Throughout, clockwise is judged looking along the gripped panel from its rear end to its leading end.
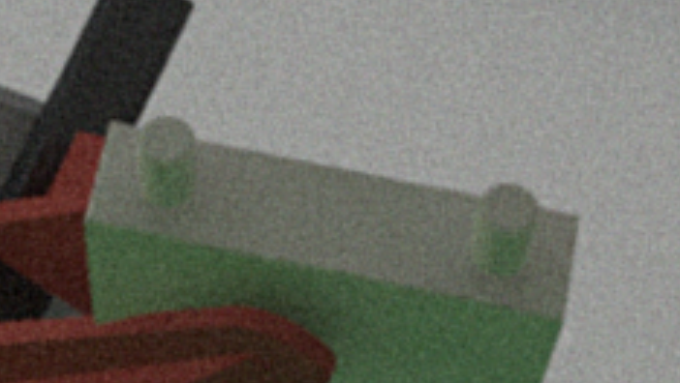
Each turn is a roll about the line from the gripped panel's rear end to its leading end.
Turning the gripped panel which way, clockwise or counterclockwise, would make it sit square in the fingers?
counterclockwise

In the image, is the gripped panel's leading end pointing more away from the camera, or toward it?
toward
